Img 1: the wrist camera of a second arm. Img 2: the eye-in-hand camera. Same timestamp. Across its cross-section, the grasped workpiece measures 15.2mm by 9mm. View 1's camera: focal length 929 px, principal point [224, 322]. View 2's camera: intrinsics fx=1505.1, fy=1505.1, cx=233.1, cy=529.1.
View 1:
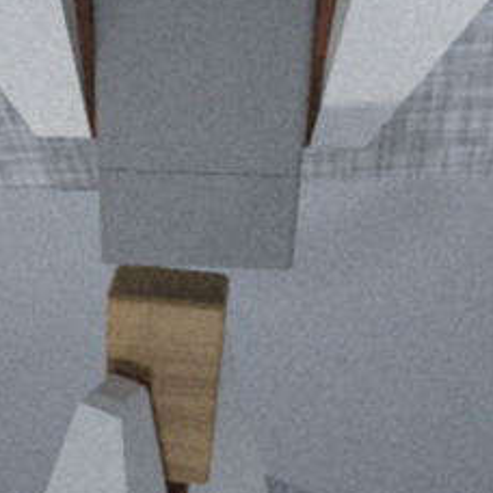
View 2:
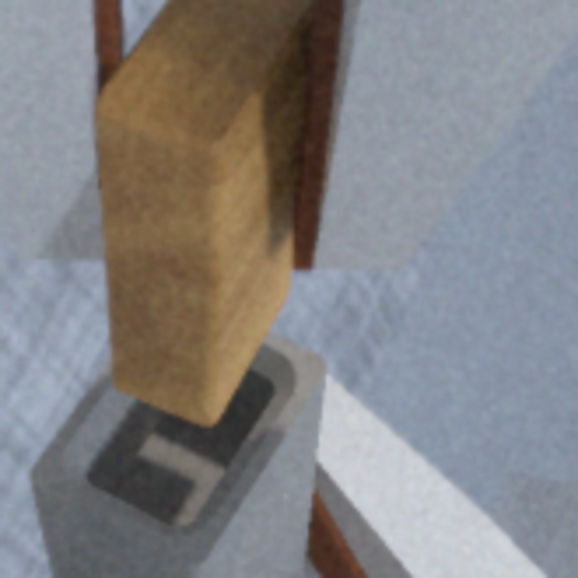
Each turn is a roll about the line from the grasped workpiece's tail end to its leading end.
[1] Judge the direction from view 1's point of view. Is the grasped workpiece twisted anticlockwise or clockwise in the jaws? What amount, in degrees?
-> 24 degrees anticlockwise

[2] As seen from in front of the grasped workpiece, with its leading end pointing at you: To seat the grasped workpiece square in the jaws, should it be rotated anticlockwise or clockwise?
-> clockwise

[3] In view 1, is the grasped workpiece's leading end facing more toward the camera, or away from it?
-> toward

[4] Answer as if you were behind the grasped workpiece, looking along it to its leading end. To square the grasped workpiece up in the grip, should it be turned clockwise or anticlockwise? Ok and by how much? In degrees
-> 24 degrees anticlockwise

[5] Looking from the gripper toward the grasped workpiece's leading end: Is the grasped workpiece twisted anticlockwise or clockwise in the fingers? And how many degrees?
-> 24 degrees clockwise
